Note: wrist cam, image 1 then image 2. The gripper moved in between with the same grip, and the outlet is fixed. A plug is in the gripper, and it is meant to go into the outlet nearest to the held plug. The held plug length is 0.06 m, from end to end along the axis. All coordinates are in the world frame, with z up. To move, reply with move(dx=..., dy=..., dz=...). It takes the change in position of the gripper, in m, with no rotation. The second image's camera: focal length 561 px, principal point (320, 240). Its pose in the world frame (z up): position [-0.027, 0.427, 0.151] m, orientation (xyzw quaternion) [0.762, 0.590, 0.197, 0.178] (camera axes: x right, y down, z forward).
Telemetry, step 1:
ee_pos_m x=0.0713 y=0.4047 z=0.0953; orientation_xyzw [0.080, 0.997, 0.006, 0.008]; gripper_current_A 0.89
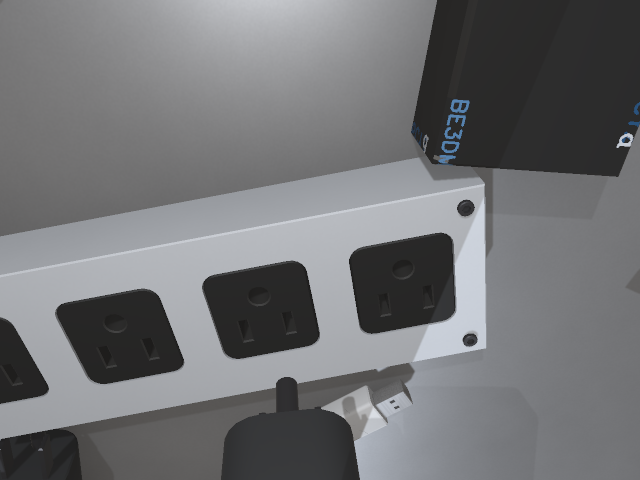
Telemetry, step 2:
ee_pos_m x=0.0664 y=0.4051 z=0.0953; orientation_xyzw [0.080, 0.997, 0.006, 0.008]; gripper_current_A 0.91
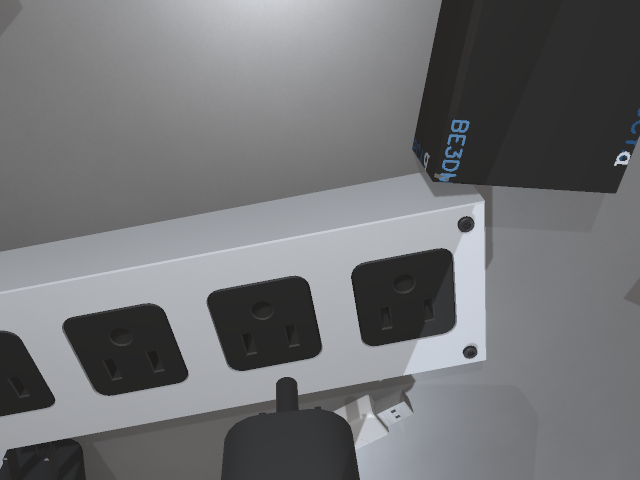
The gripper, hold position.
move(dx=0.0000, dy=0.0000, dz=0.0000)
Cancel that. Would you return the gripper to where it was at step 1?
move(dx=0.0049, dy=-0.0004, dz=0.0000)
